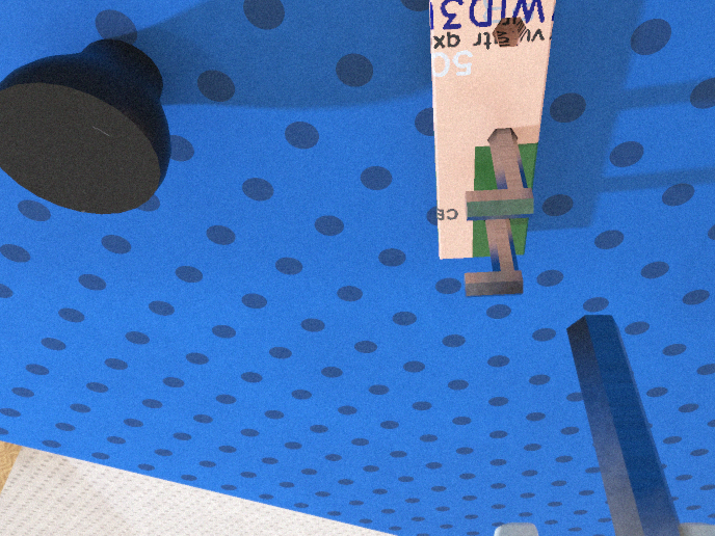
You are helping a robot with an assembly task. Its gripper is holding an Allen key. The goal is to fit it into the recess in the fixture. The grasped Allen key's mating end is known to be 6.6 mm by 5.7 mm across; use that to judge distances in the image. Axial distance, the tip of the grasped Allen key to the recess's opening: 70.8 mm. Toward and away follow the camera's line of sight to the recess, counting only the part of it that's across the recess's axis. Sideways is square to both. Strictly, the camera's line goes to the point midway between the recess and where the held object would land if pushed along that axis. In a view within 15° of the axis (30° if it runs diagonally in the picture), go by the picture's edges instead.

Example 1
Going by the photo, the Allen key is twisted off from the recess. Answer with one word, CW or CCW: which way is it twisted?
CW
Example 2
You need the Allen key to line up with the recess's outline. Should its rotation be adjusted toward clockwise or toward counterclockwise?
It should be adjusted toward counterclockwise.
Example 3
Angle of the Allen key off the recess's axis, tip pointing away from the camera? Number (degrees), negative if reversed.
0.0
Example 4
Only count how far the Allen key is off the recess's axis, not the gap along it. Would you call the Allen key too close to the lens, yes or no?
No
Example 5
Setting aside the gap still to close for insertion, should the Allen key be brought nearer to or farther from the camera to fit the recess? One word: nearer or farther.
nearer
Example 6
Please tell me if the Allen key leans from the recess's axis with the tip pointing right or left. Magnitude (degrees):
0.0°
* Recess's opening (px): (509, 32)
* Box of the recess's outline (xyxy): [492, 16, 527, 47]
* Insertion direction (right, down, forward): [0.00, -0.73, 0.69]
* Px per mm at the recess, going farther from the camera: 4.4
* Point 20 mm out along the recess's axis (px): (524, 85)
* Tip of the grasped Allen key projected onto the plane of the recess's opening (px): (513, 42)
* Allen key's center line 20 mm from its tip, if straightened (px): (637, 491)
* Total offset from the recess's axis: 3 mm
